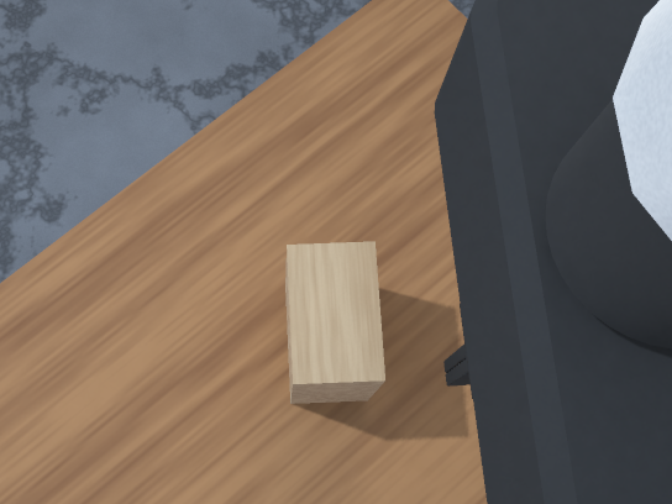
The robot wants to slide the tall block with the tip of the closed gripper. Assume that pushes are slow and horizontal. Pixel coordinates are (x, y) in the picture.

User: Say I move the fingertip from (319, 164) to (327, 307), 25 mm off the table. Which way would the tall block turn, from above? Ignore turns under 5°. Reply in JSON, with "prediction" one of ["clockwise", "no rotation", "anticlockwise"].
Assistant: {"prediction": "no rotation"}
